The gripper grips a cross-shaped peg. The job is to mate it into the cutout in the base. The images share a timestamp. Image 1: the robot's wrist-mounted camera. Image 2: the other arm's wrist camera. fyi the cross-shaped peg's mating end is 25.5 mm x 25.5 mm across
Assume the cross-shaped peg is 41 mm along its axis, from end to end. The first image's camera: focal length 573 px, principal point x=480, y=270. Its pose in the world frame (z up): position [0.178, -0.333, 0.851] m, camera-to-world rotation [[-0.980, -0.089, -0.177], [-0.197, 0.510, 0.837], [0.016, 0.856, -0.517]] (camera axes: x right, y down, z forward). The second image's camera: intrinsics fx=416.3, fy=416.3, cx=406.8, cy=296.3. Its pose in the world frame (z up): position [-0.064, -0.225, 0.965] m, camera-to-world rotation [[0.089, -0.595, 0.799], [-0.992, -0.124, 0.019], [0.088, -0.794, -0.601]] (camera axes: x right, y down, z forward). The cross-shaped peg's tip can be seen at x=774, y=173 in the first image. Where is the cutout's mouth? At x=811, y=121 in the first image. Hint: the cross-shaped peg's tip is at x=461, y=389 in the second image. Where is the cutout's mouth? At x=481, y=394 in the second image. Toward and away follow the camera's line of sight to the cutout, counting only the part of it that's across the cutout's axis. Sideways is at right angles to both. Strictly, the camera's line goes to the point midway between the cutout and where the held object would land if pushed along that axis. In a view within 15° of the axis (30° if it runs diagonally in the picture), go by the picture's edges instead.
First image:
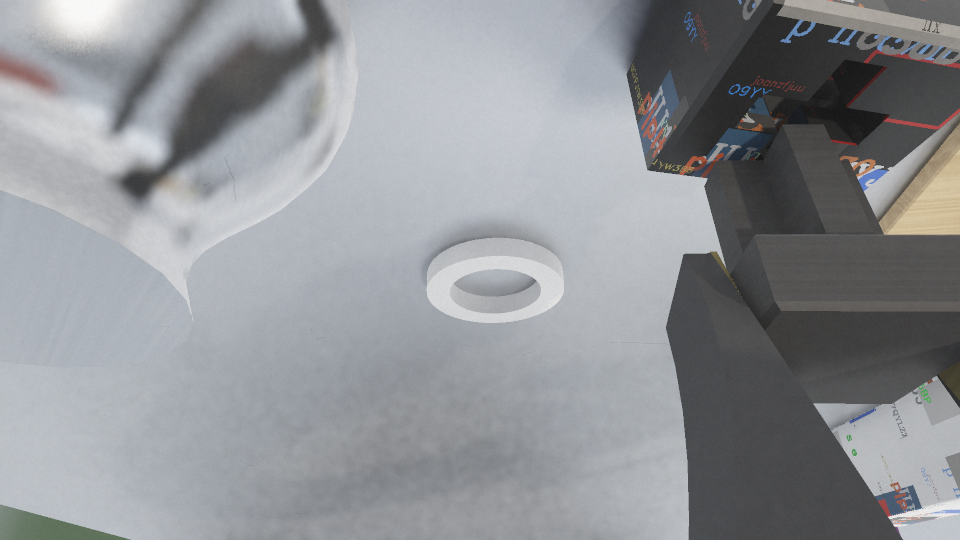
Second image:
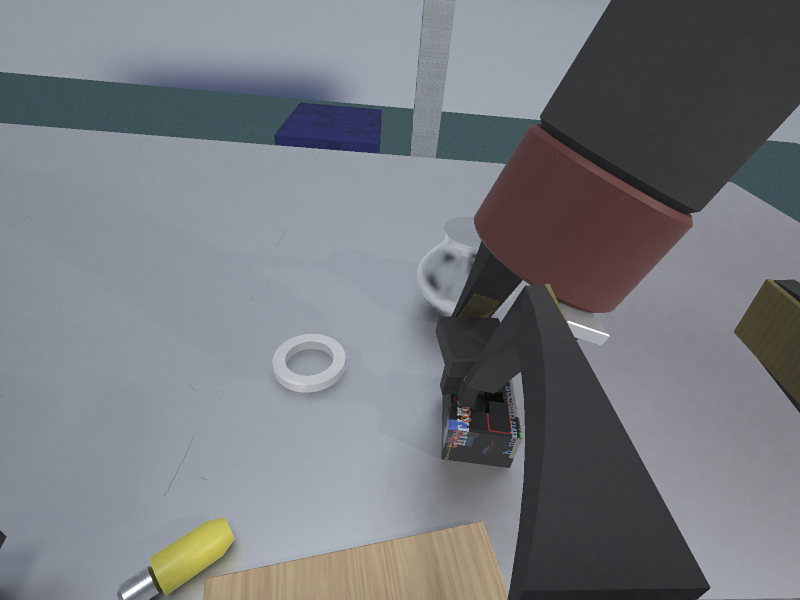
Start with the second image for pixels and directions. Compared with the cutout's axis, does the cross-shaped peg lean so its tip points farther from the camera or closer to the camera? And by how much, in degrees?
closer, 3°
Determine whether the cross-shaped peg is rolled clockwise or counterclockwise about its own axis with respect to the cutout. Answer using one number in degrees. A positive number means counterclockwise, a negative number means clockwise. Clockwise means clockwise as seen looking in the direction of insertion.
13
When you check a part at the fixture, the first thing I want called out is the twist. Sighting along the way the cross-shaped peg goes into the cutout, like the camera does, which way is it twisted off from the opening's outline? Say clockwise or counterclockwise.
counterclockwise
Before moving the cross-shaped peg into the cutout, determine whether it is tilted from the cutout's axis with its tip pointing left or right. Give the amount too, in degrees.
left, 2°
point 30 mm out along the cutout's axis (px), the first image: x=872, y=259
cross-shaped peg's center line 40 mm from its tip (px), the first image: x=841, y=357
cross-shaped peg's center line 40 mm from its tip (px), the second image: x=477, y=338
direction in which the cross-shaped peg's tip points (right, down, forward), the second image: [-0.13, 0.81, 0.57]
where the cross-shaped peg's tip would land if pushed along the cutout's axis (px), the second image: x=461, y=392
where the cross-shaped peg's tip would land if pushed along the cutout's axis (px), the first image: x=771, y=165
